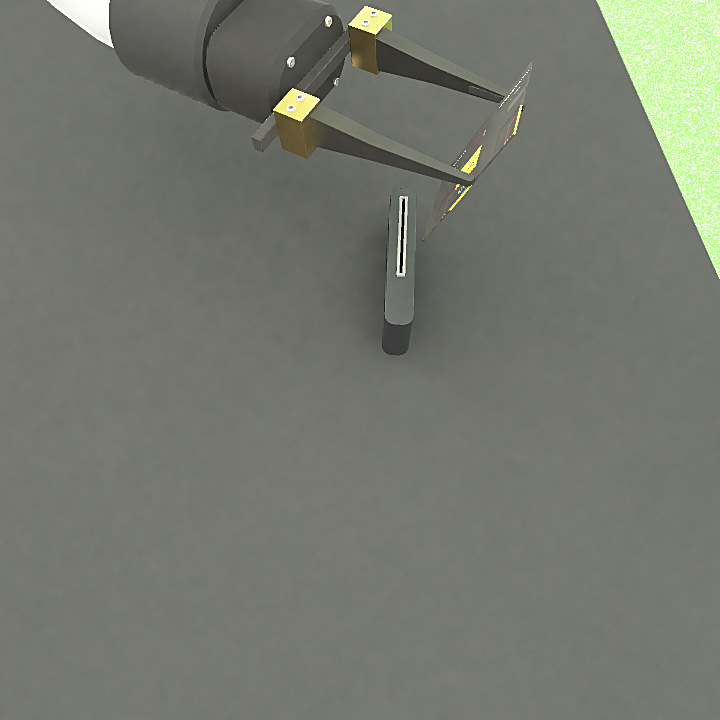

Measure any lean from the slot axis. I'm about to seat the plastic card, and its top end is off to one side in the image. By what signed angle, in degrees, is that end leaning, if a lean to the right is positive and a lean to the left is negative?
22°
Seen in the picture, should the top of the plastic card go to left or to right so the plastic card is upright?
left
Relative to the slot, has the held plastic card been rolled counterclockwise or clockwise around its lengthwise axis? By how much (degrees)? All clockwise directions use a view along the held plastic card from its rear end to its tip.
Clockwise, 14°
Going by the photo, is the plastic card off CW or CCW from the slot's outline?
It's off 14° CW.
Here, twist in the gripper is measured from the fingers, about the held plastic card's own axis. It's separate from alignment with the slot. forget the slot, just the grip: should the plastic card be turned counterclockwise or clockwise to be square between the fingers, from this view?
clockwise
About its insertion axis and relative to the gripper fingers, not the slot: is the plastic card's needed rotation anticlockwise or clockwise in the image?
clockwise
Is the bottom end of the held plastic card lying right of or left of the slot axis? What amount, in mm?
Right, 16 mm
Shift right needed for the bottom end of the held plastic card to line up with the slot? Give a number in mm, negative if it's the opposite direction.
-16
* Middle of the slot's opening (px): (402, 234)
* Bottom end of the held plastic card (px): (433, 207)
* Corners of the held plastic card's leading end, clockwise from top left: (443, 175), (444, 176), (424, 240), (422, 239)
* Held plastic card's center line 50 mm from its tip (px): (481, 148)
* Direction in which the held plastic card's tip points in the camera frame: [-0.39, 0.40, 0.83]
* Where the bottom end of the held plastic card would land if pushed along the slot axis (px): (429, 236)
